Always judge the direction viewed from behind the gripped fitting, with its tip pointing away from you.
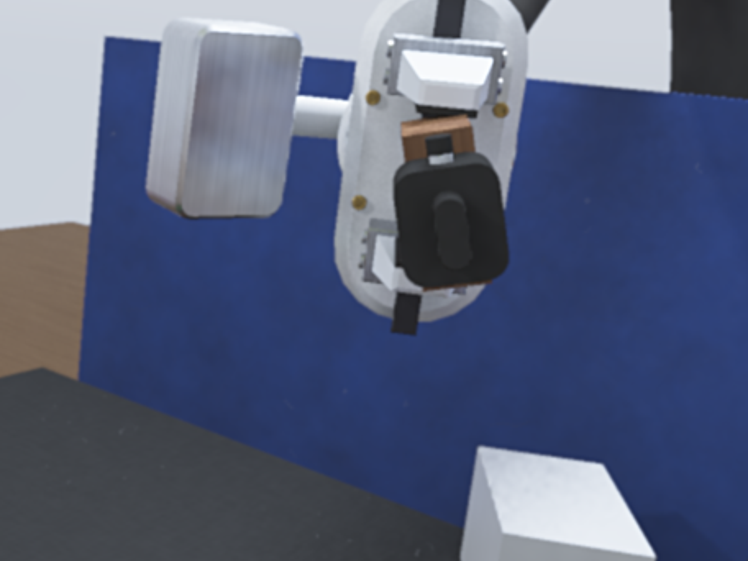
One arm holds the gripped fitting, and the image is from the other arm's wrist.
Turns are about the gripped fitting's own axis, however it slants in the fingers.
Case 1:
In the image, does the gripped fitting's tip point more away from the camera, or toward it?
toward

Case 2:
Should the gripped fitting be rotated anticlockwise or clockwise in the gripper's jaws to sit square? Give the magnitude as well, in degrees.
15.3 degrees anticlockwise
